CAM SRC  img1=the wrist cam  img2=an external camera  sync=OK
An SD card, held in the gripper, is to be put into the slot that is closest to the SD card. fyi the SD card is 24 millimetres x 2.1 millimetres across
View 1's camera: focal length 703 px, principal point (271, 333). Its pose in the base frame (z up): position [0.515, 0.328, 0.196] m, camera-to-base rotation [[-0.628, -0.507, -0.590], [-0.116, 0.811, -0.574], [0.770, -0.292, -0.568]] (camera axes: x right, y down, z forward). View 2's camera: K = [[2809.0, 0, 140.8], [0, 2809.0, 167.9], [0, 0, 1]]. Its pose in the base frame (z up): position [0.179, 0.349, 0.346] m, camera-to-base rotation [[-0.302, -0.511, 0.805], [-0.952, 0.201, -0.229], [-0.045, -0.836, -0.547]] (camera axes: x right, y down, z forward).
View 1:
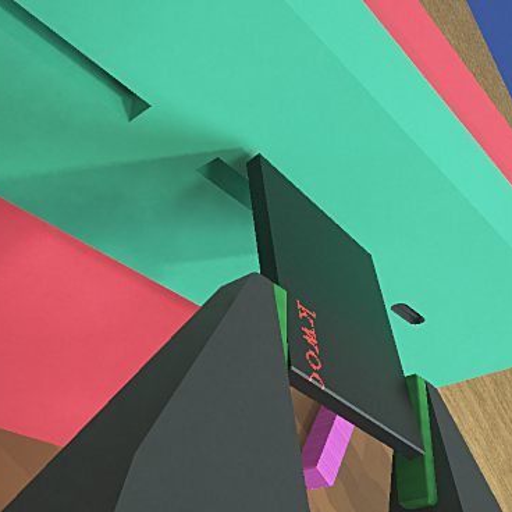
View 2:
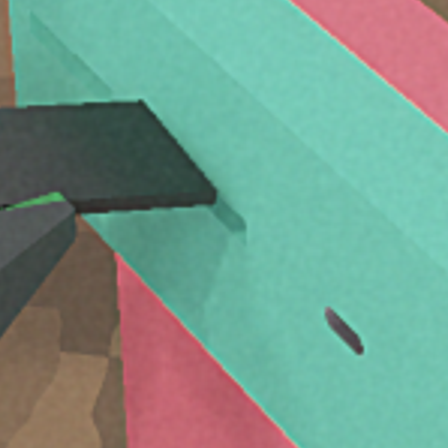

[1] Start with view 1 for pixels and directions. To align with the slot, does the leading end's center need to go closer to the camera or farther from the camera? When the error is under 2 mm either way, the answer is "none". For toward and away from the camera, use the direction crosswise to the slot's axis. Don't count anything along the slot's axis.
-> Farther
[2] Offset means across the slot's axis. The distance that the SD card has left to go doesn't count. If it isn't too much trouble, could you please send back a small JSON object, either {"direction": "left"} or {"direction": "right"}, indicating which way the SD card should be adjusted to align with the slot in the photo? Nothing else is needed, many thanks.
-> {"direction": "left"}
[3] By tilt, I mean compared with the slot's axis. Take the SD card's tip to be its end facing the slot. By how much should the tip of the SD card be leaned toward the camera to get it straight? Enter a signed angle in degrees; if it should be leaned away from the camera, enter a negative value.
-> 12°
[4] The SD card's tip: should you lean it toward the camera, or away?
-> toward
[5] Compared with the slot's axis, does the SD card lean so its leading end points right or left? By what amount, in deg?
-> Left, 6°
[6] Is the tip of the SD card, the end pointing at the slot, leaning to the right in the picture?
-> No
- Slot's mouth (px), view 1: (272, 213)
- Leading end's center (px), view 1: (313, 211)
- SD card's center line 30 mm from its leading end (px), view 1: (354, 403)
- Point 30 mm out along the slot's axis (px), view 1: (271, 420)
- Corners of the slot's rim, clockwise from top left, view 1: (195, 170), (217, 156), (338, 249), (317, 258)
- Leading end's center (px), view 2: (179, 151)
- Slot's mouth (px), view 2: (196, 185)
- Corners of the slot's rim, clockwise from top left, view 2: (149, 126), (245, 221), (246, 247), (150, 151)
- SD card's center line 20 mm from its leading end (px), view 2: (32, 160)
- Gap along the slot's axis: 2.5 mm
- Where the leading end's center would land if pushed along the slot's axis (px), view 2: (196, 145)
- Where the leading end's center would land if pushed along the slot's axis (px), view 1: (312, 196)
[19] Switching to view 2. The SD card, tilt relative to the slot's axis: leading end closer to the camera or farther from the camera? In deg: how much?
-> Farther, 3°
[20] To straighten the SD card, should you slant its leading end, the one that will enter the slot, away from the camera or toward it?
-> toward
